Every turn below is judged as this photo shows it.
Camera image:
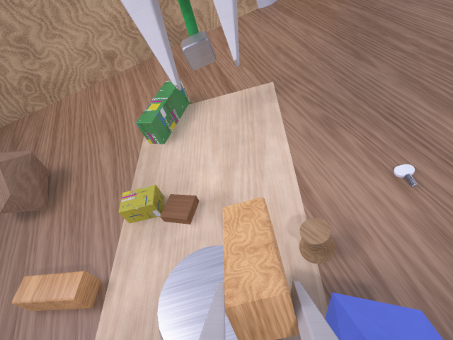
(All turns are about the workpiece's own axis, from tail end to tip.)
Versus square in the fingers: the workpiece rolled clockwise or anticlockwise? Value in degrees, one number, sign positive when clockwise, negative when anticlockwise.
-18
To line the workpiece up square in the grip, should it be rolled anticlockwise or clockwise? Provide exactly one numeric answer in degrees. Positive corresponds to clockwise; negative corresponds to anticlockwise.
+18
